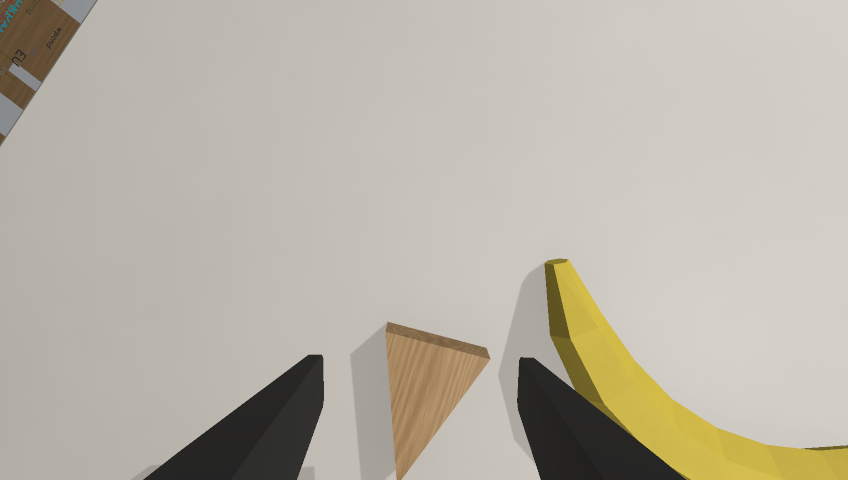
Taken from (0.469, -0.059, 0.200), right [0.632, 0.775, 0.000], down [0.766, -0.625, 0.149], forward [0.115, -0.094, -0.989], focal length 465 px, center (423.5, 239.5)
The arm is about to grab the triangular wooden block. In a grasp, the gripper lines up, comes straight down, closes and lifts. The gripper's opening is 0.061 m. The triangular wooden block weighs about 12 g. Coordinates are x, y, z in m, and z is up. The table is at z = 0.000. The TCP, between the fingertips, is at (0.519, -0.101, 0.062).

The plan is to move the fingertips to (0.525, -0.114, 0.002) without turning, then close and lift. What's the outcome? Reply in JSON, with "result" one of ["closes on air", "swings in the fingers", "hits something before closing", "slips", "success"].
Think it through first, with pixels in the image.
Open fingertips: (339, 346) and (476, 348)
Their height above the table: 0.002 m
Way in: a finger hits the triangular wooden block at (480, 372).
Answer: {"result": "hits something before closing"}
